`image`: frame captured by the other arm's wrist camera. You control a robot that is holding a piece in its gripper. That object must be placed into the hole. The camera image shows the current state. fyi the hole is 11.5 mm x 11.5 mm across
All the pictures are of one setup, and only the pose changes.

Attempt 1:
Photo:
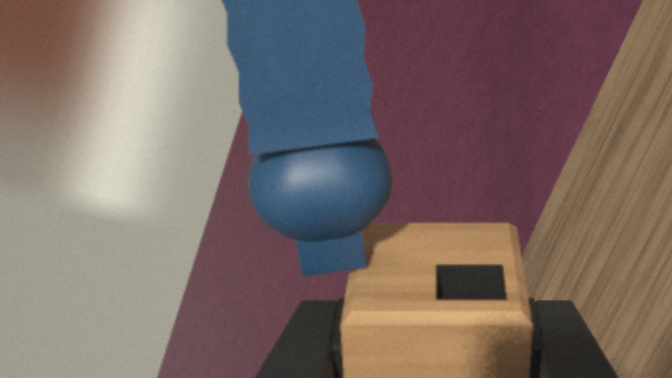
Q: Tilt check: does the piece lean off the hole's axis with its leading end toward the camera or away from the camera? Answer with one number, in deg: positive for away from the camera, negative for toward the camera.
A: 1
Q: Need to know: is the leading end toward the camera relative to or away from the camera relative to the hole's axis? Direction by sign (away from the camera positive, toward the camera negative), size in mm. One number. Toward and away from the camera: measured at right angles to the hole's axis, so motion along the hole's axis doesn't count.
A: 8.2
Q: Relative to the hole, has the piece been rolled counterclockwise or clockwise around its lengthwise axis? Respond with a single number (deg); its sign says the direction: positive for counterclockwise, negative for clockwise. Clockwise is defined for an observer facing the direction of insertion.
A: 9
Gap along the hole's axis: 0.6 mm

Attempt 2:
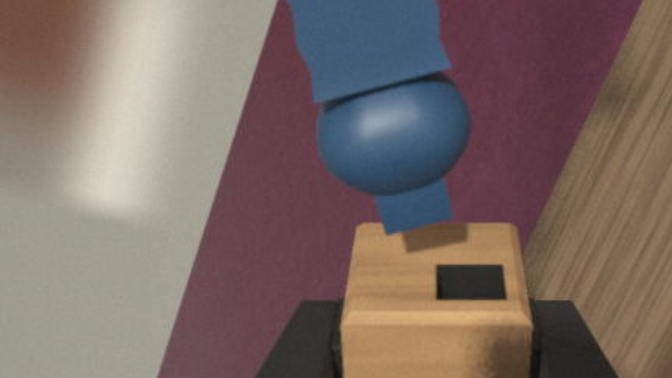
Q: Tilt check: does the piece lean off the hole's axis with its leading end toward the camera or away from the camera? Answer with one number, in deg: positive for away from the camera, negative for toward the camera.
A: 1
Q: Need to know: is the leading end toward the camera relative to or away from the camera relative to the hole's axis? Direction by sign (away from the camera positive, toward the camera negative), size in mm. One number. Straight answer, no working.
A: -0.1
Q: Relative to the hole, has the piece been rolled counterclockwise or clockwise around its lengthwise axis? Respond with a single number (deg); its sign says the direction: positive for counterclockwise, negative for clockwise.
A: 9
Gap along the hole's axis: 12.7 mm

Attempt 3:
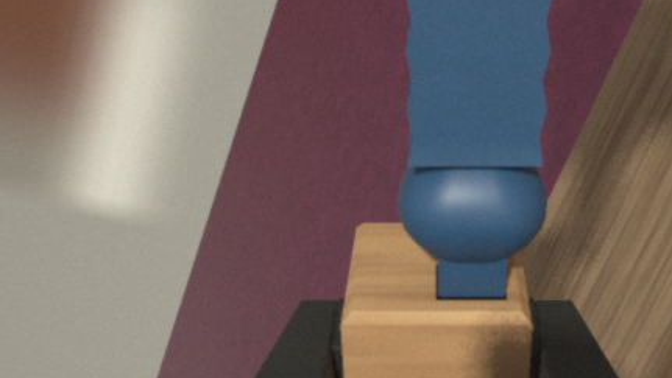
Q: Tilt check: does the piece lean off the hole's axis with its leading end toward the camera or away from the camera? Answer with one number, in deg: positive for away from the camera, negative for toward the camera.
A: 0
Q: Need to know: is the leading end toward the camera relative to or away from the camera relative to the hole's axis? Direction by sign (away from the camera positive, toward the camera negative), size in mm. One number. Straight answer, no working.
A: 0.0
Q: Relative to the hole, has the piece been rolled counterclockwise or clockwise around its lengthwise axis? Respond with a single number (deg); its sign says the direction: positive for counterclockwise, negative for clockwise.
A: 0
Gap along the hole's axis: 0.1 mm

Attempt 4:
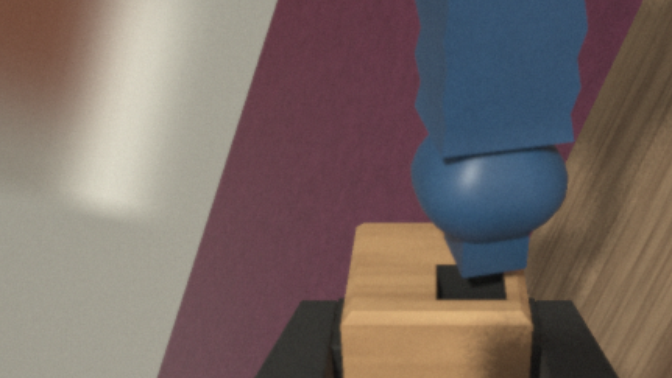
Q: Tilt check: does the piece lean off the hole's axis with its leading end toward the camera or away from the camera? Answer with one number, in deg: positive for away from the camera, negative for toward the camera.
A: 7
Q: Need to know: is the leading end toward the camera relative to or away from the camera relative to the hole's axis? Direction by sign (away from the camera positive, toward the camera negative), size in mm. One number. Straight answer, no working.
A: 0.2
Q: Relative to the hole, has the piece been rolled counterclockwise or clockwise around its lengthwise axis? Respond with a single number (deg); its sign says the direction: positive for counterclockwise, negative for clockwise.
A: 15
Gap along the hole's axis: 5.0 mm

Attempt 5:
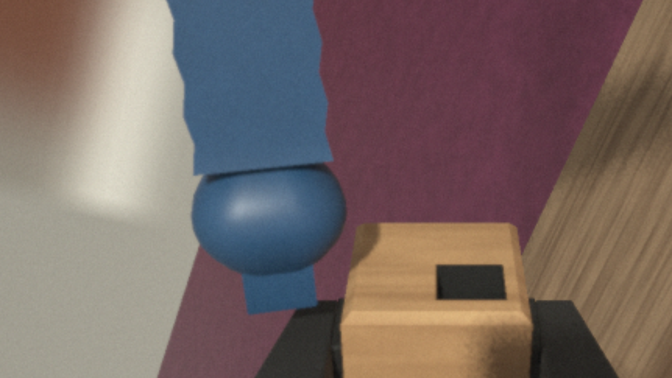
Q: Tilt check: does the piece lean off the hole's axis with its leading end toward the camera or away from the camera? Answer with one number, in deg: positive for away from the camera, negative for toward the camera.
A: -5
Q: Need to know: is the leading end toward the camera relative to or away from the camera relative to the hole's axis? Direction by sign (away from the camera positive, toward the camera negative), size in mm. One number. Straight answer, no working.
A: -3.6
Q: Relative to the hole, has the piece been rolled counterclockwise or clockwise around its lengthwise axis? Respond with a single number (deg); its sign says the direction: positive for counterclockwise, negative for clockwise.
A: 12
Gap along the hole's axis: 0.8 mm

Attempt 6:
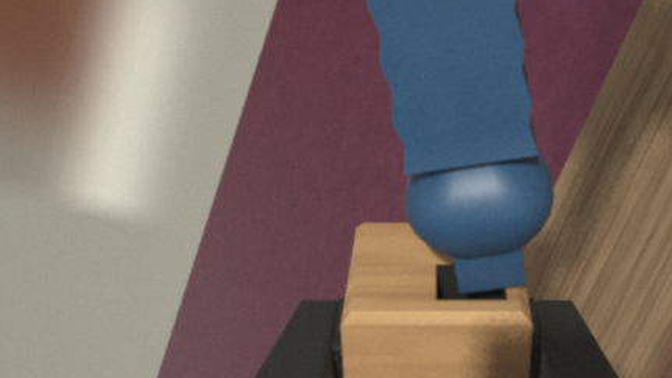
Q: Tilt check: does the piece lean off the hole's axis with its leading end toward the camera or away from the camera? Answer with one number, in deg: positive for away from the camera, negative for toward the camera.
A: 4
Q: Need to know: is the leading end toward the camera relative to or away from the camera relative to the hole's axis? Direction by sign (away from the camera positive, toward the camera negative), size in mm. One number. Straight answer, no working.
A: 1.1
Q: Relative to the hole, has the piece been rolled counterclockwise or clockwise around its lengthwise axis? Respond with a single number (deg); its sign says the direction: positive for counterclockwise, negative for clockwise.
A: -1
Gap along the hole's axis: 1.3 mm

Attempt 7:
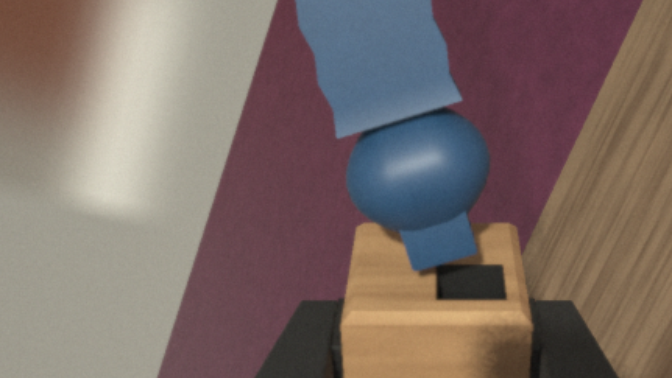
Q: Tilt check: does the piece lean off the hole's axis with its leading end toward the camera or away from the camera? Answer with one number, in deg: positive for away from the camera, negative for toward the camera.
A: -13
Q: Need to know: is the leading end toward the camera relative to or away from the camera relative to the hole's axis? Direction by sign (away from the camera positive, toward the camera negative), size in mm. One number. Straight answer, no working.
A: 1.2
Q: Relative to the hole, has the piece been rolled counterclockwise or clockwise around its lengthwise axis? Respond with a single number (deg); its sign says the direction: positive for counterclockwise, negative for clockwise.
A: 3
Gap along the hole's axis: 4.5 mm

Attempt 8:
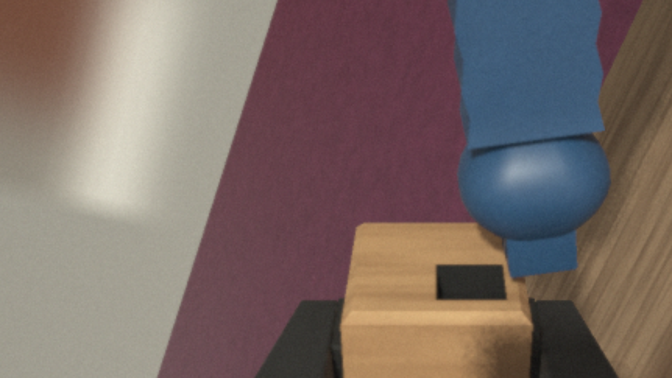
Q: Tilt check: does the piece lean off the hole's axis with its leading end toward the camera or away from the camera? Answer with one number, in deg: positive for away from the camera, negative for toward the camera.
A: 1
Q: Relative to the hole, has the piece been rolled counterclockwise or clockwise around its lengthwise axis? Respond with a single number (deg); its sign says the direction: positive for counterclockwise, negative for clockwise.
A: 3
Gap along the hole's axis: 4.5 mm
